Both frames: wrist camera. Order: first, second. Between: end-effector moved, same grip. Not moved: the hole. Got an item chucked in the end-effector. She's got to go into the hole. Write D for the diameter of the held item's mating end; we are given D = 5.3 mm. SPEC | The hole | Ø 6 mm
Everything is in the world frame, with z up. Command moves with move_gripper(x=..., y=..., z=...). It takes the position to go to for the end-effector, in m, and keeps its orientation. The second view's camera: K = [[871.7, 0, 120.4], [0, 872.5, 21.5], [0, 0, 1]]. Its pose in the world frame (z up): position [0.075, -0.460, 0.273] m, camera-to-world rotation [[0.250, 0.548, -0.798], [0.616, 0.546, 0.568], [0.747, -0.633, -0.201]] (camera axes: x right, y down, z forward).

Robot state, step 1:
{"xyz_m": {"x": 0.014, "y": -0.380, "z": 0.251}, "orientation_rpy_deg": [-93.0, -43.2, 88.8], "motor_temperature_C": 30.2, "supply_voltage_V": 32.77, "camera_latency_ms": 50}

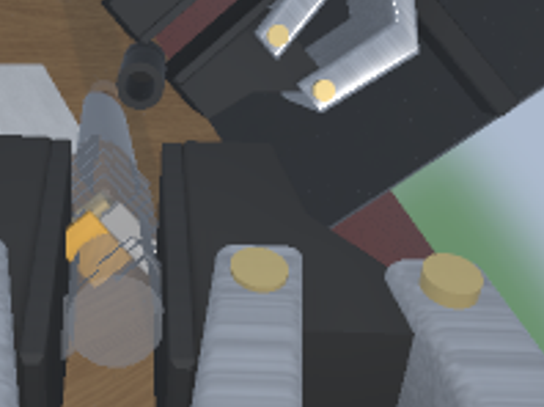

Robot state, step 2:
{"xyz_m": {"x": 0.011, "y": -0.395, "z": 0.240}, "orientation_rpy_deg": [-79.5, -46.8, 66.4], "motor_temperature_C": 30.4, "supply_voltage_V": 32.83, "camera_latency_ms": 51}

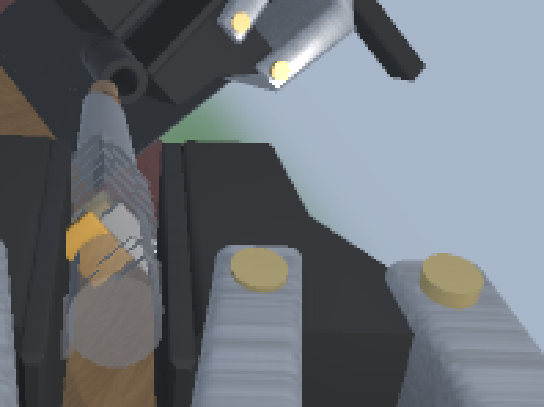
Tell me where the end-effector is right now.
{"x": 0.011, "y": -0.395, "z": 0.240}
